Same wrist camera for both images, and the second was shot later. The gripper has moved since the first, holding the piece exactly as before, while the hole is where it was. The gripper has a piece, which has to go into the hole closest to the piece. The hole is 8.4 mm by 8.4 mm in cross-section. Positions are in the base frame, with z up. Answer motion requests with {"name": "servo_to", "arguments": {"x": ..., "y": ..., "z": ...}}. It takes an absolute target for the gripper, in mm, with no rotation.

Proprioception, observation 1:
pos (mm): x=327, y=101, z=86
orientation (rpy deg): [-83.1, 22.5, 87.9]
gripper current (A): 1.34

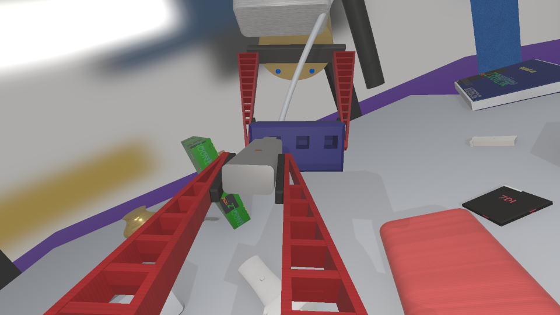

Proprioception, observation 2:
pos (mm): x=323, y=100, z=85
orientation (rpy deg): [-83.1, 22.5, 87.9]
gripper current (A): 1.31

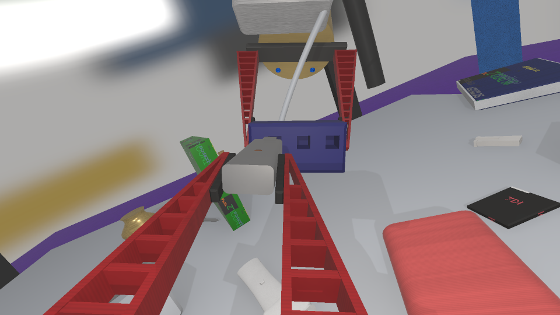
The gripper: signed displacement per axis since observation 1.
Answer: x=-4, y=-1, z=-1
